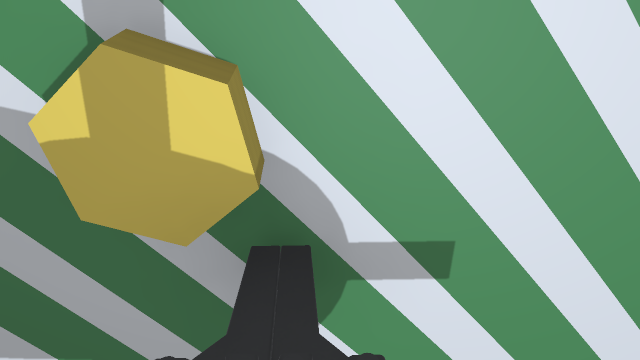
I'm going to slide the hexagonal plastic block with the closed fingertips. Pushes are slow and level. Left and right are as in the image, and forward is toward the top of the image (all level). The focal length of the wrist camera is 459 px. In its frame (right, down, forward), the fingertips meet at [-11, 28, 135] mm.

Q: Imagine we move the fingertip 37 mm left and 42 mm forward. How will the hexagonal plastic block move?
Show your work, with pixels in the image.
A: The push goes from [282, 274] to [126, 148].
In the image, it goes mostly left.
The center of mass is at [158, 143]. Projected to the push's height, it's at [161, 138].
The push's line passes below the center of mass.
Pushing left, below the center of mass, turns it clockwise.
Answer: It slides, and turns clockwise by about 45° (seen from above).

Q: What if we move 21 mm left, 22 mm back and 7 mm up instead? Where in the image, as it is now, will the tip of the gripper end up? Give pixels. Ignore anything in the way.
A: [214, 344]
